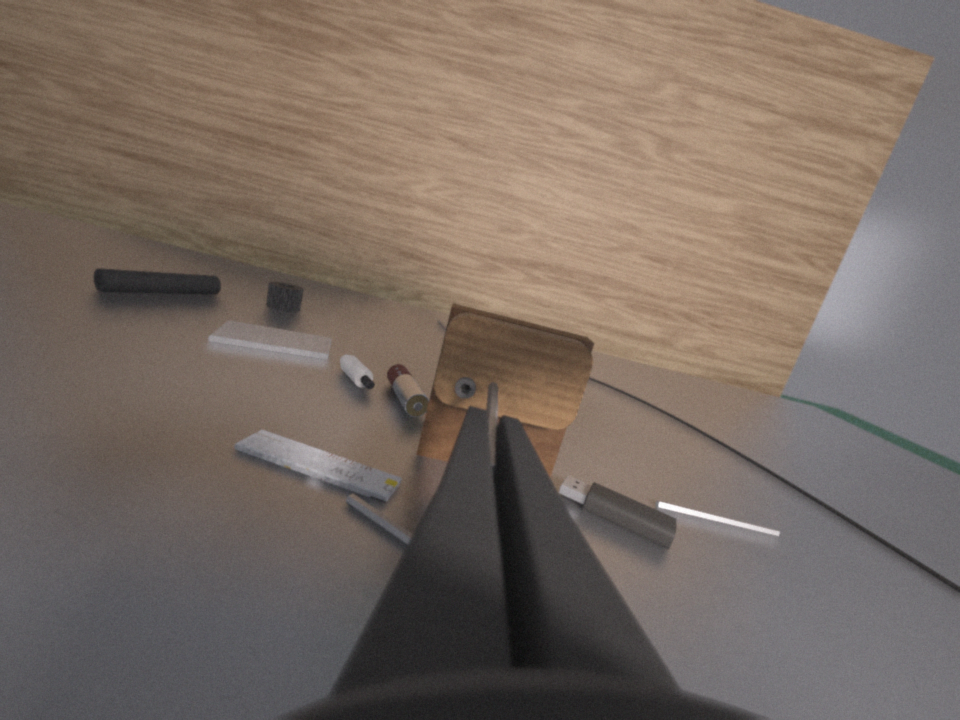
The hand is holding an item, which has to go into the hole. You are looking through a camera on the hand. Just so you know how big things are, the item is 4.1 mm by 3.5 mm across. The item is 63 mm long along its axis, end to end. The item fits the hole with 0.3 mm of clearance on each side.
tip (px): [493, 386]
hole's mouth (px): [465, 388]
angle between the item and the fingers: 3°
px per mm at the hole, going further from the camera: 2.3
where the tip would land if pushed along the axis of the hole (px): [492, 377]
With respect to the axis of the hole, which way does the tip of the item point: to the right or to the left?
right
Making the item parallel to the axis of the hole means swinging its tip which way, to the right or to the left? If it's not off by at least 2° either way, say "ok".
left
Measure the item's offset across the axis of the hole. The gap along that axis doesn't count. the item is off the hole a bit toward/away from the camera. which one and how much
toward, 5.0 mm
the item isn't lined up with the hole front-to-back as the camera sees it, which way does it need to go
back, away from the camera
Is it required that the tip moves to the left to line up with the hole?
yes
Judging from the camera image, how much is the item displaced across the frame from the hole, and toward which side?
11.4 mm toward the right
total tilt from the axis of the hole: 4°
